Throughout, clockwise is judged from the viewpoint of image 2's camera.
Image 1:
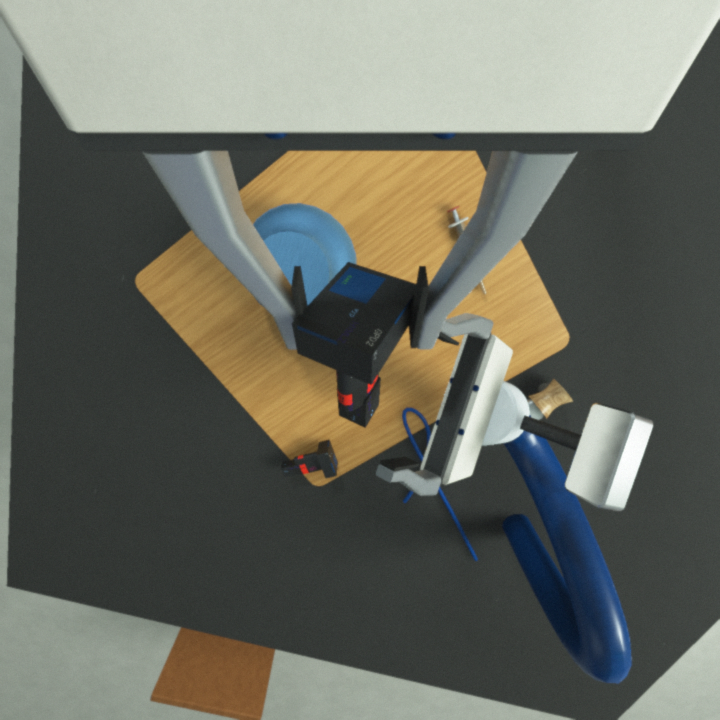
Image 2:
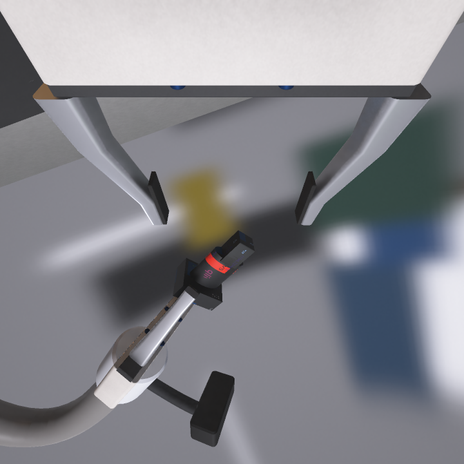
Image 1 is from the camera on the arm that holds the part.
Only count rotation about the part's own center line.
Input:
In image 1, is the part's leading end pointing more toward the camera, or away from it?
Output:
away

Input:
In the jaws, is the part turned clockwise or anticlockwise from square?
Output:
anticlockwise
